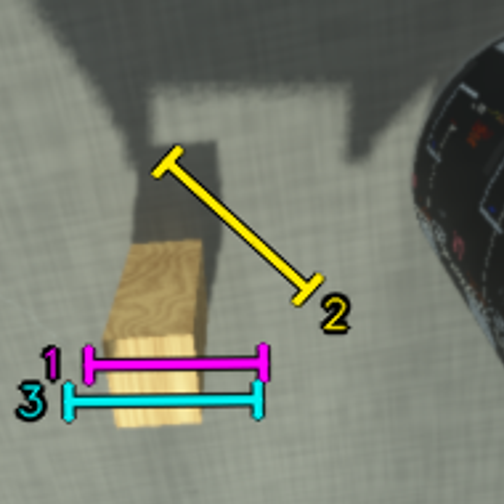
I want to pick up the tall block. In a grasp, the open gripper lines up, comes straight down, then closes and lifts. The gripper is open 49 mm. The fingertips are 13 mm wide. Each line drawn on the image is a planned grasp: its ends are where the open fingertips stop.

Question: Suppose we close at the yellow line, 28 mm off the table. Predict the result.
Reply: The fingers miss it, and close on air.
